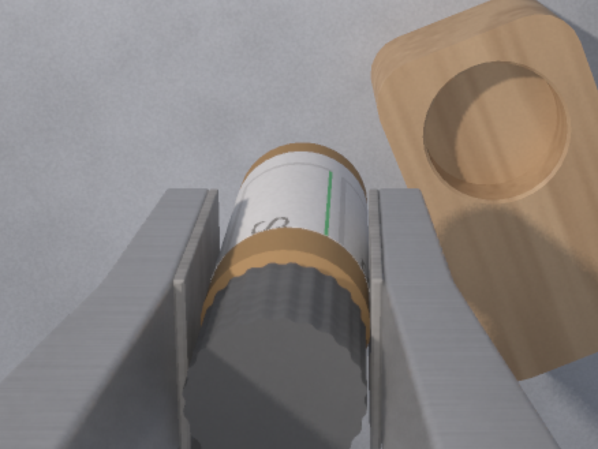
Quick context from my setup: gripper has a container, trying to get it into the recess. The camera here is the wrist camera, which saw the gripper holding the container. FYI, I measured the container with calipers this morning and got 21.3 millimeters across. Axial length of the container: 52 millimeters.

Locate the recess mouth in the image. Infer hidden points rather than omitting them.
[497, 133]

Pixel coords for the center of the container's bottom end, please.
[303, 198]

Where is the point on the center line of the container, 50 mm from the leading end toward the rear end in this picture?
[277, 387]

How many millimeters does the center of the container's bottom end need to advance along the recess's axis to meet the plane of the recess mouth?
38 mm

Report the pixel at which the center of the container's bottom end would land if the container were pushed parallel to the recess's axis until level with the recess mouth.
[306, 123]

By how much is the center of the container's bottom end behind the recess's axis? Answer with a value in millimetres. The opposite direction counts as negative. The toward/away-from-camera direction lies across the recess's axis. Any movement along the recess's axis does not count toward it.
-14

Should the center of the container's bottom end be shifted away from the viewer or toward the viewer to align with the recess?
Away

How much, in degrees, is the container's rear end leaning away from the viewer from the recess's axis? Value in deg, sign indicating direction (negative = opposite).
0

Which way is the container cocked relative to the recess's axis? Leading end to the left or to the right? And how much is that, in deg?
Right, 3°

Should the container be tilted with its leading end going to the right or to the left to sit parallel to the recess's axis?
Left

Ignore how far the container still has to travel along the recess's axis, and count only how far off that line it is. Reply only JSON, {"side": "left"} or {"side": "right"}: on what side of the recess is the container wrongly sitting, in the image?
{"side": "left"}

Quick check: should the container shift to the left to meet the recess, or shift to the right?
It should shift to the right.
